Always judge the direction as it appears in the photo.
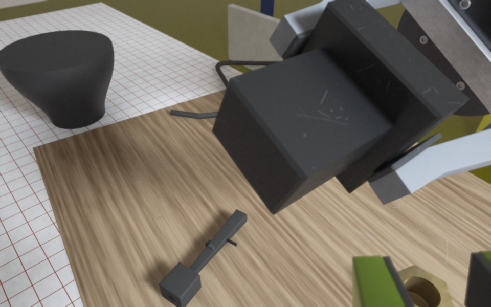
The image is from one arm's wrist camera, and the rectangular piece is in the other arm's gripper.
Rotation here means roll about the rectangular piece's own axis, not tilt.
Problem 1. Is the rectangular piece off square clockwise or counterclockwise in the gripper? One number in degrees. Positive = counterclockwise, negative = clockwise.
8
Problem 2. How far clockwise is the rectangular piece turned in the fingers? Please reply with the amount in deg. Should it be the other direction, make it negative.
-8
